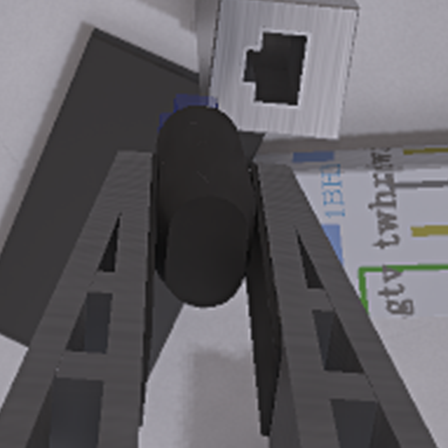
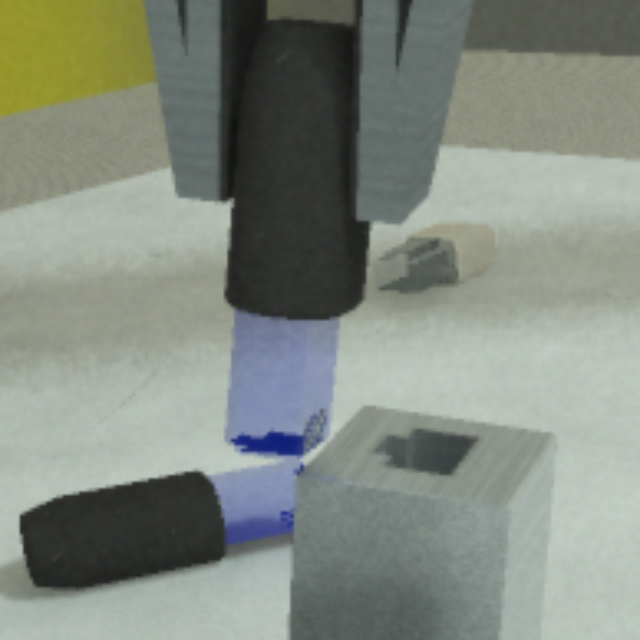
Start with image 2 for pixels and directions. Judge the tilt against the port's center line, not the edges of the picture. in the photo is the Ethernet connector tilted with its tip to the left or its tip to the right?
left

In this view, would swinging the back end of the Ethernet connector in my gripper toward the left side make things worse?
No

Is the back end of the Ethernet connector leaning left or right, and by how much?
Right, 2°

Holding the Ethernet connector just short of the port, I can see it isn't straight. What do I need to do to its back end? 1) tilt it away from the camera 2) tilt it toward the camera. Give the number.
2

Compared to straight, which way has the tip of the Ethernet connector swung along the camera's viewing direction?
Toward the camera

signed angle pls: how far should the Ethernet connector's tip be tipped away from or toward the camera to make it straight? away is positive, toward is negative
+7°

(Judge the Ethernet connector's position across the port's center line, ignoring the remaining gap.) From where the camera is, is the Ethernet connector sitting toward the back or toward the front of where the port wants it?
front

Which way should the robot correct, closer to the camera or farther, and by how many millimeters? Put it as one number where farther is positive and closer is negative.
+6.9 mm

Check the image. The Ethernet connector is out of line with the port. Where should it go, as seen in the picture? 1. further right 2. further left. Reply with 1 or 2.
1
